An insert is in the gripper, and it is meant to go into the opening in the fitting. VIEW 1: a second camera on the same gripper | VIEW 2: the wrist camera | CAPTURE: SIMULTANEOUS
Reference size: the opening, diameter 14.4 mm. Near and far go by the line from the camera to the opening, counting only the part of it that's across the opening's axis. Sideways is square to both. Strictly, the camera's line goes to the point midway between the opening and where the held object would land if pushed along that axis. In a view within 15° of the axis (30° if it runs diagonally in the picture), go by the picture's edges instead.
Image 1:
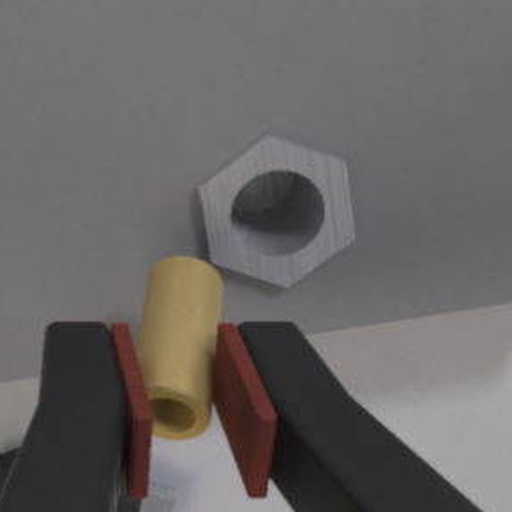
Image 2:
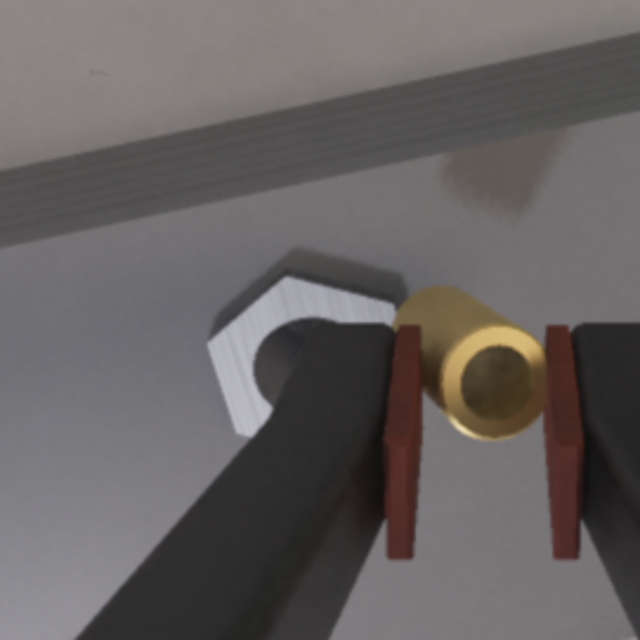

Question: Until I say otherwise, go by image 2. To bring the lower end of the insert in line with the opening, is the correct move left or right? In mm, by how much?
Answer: 14 mm left

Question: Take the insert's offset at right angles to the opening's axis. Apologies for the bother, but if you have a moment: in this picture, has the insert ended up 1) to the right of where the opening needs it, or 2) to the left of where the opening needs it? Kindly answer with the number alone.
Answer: 1

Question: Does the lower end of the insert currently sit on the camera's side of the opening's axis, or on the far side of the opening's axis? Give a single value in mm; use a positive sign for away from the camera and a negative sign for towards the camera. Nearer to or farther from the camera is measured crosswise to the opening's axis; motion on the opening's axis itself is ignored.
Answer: -9

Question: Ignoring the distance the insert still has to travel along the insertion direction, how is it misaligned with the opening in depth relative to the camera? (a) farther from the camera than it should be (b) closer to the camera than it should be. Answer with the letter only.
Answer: b

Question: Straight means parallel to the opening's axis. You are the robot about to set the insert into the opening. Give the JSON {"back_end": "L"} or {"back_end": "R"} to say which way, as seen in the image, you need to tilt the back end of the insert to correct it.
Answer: {"back_end": "L"}

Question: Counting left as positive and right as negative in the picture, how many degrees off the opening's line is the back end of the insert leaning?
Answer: -11°

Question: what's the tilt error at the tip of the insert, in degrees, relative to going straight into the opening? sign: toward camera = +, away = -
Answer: -22°
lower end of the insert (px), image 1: (185, 283)
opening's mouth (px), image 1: (277, 213)
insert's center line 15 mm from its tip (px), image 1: (175, 360)
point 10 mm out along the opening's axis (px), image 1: (293, 240)
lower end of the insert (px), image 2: (439, 335)
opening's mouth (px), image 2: (313, 369)
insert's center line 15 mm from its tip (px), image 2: (472, 362)
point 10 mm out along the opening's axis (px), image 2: (308, 420)
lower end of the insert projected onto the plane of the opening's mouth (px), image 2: (437, 302)
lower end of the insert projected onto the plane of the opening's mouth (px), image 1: (178, 262)
